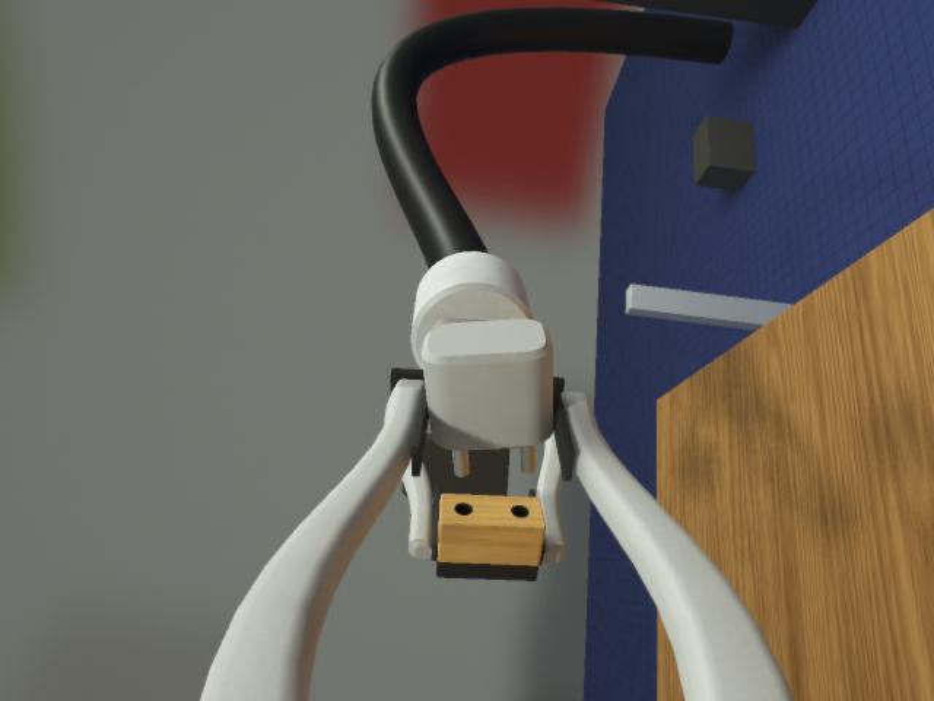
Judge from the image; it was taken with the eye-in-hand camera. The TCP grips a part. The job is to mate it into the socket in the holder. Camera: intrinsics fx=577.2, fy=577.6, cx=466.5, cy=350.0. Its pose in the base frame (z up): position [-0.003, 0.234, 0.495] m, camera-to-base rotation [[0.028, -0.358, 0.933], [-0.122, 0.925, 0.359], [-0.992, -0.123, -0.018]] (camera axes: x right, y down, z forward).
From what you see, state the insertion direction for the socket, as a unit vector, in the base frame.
[0.08, 1.00, -0.04]

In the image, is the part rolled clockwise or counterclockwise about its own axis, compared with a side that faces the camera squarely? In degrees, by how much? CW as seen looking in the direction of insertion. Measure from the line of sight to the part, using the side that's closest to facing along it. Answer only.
clockwise, 1°

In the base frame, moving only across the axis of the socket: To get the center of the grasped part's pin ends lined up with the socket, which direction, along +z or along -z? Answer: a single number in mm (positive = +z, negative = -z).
-2

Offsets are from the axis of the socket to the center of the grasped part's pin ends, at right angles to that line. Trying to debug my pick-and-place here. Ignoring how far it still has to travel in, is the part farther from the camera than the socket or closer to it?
Closer

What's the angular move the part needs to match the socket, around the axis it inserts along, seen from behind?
3 degrees counterclockwise

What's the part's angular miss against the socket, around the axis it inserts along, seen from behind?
3 degrees clockwise

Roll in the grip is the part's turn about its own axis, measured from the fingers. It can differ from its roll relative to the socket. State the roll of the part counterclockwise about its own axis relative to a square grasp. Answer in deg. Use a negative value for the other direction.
0

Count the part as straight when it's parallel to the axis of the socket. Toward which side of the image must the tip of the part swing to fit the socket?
Left

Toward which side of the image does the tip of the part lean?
Right

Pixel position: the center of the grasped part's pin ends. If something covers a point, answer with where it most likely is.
[495, 472]

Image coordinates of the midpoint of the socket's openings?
[491, 510]

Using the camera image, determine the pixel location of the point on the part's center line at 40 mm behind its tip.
[486, 347]

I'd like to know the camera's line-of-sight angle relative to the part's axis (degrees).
52°

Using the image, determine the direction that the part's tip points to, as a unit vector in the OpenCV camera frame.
[0.07, 0.89, 0.44]

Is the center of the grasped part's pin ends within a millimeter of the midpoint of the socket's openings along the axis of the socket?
no

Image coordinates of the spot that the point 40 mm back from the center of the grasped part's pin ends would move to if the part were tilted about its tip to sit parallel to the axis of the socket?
[510, 347]

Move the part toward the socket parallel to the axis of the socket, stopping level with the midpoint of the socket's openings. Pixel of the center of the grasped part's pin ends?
[486, 545]
